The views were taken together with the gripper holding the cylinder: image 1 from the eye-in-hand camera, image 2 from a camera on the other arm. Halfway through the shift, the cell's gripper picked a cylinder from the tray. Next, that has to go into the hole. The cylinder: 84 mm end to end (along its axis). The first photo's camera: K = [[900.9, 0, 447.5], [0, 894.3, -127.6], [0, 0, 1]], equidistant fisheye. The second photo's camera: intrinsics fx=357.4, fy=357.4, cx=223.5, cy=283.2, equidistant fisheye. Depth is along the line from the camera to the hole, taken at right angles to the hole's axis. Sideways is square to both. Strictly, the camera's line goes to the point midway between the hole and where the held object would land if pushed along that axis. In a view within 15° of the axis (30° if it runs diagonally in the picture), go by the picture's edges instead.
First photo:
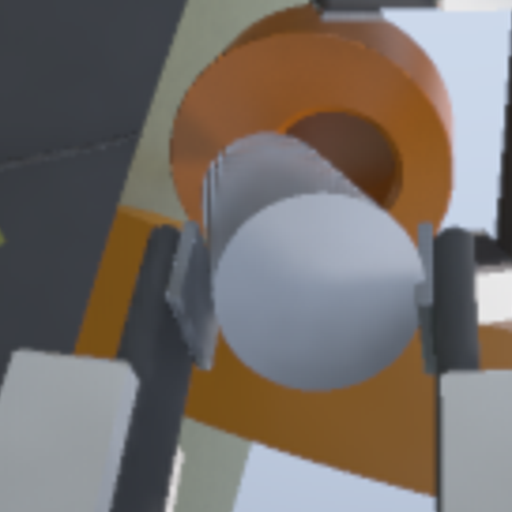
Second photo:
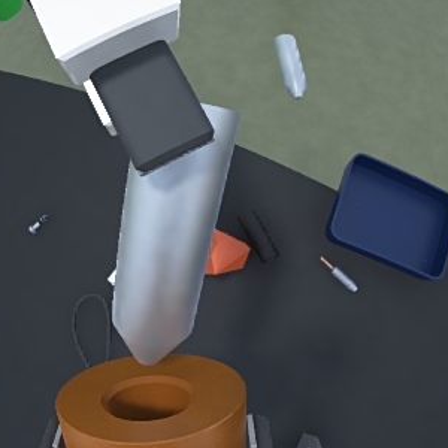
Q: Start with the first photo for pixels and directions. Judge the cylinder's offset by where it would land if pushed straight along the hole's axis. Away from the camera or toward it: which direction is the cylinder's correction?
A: Toward the camera.
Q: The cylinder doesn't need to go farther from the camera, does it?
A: No, it doesn't.
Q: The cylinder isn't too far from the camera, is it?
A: Yes, it is.
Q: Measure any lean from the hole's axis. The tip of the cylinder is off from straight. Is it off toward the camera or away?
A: away
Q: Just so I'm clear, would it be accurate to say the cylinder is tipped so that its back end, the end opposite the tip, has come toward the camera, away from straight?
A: Yes
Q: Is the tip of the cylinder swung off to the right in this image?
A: No.
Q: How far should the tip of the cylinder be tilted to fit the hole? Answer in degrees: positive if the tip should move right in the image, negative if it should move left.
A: +10°
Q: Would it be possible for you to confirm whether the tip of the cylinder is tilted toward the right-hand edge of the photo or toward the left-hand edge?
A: It is tilted toward the left-hand edge.
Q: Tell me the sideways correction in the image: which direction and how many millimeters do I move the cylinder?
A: Right, 13 mm
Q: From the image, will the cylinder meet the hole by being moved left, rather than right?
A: No
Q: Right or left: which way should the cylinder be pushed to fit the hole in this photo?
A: It should be pushed to the right.
